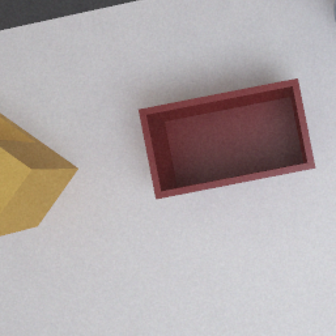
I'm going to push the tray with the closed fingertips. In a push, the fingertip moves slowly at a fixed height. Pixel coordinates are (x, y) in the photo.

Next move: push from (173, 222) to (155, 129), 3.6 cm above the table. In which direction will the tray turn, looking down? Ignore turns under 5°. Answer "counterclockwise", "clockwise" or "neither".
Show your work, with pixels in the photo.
In the photo, it goes mostly up.
The center of mass is at (231, 141).
The push's line passes left of the center of mass.
Pushing up, left of the center of mass, turns it clockwise.
Answer: clockwise
